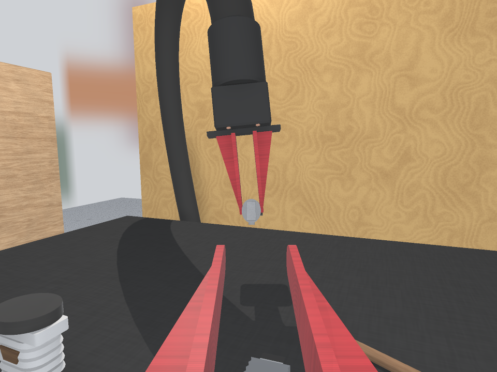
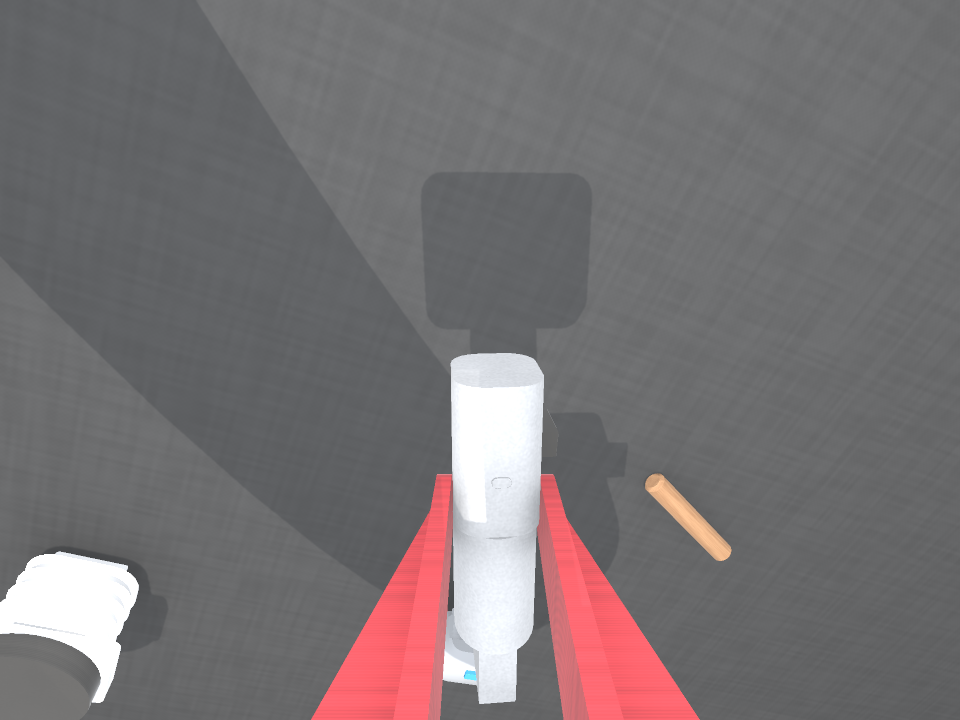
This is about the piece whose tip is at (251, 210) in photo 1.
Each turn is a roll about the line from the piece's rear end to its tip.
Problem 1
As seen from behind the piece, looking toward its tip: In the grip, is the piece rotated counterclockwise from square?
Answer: yes

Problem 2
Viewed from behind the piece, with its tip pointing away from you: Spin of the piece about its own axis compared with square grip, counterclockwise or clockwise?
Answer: counterclockwise

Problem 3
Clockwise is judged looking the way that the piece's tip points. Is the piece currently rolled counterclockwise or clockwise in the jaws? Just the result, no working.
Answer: counterclockwise

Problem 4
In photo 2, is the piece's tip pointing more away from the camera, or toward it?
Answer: away

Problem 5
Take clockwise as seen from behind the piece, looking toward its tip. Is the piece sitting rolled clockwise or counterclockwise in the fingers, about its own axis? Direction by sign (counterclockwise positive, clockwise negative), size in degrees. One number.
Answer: 5
